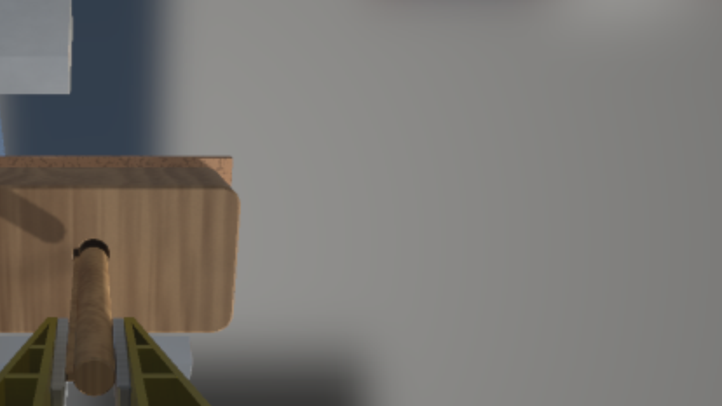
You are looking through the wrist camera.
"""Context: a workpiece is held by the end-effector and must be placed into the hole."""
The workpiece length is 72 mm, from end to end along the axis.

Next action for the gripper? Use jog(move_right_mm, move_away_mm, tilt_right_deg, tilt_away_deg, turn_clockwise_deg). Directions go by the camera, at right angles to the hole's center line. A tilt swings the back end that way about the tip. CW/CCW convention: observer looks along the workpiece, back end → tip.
jog(0.0, -0.3, 0, 0, 0)

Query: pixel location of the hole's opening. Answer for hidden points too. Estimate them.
(93, 254)

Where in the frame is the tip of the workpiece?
(93, 260)

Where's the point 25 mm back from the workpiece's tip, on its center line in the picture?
(93, 290)

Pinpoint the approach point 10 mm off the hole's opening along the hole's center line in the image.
(93, 264)

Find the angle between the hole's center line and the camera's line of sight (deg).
18

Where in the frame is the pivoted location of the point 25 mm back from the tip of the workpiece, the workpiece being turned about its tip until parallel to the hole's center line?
(93, 290)

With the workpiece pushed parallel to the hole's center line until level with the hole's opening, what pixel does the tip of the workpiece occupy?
(93, 255)
